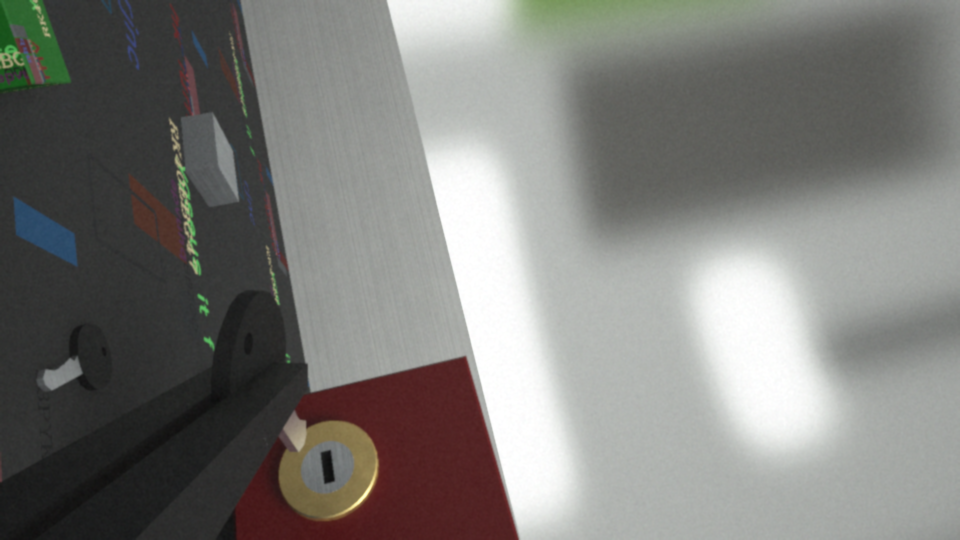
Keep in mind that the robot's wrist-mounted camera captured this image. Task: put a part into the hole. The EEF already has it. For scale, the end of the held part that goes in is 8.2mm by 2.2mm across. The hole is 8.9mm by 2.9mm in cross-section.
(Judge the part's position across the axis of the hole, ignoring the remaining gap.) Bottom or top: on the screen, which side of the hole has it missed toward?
bottom
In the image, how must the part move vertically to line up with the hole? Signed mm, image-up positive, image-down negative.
+0.6 mm
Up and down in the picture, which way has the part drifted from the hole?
Down
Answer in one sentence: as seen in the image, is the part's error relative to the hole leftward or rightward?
Its error is leftward.
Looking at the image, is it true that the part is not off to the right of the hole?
Yes
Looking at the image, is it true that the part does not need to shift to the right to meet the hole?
No
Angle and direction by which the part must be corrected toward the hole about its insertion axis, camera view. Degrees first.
17.7° counterclockwise
